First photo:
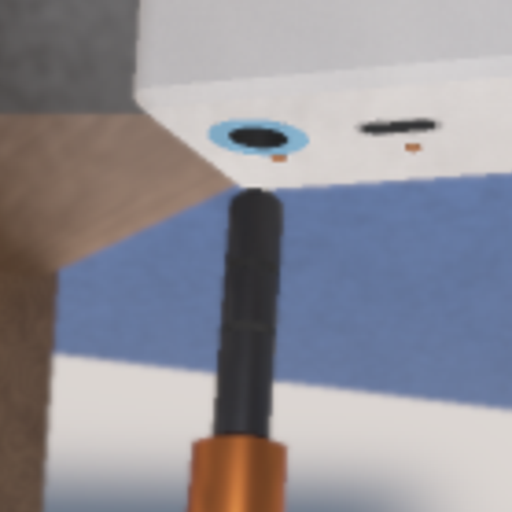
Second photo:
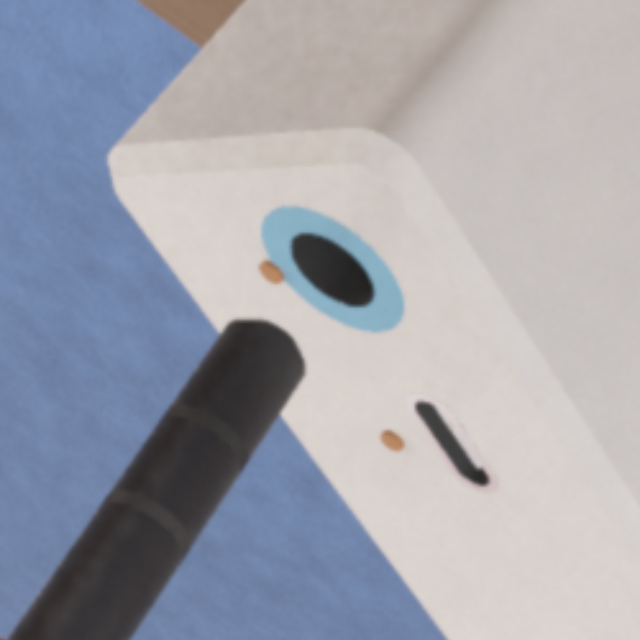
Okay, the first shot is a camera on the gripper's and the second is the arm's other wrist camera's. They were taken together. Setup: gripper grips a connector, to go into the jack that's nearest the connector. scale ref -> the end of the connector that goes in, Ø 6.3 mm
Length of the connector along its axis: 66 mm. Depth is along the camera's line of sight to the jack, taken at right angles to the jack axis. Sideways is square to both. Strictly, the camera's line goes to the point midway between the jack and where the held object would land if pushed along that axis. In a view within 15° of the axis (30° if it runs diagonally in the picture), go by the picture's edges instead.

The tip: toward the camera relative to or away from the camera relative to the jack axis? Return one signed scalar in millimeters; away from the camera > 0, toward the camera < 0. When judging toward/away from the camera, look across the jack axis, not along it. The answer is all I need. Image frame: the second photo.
0
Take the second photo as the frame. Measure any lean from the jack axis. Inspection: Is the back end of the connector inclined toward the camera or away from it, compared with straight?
The back end is inclined 4.9° toward the camera.
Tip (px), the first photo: [257, 196]
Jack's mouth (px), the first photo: [258, 137]
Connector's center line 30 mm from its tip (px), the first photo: [240, 446]
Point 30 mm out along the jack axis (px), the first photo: [249, 388]
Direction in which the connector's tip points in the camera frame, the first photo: [0.01, -0.96, 0.29]
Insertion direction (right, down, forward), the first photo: [0.00, -0.98, 0.18]
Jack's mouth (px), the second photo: [332, 270]
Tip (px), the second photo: [271, 341]
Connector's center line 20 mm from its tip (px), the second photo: [119, 565]
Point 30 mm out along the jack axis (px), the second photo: [71, 594]
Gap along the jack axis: 7 mm
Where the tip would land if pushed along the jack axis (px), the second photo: [329, 270]
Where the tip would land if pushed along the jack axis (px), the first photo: [259, 138]
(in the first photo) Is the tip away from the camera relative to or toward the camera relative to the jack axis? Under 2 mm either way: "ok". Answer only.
ok
